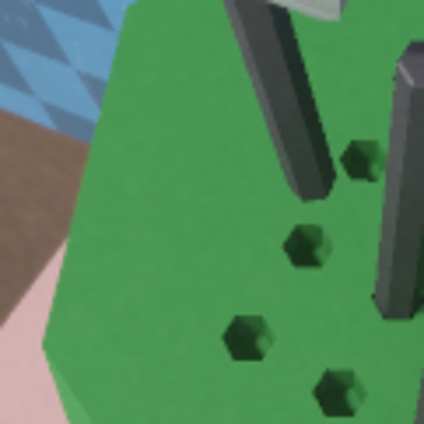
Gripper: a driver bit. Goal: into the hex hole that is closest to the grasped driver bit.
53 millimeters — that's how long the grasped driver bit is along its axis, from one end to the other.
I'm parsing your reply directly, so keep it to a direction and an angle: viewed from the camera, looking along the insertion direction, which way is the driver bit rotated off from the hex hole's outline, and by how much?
counterclockwise 9.4°
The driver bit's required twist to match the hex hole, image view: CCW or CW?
CW
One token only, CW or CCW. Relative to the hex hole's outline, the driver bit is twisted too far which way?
CCW
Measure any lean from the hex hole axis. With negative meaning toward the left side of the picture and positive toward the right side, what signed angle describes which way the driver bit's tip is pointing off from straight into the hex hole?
+8.0°
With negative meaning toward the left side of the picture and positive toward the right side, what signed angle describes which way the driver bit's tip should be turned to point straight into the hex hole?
-8.0°
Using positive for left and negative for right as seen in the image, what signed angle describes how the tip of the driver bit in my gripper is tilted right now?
-8.0°
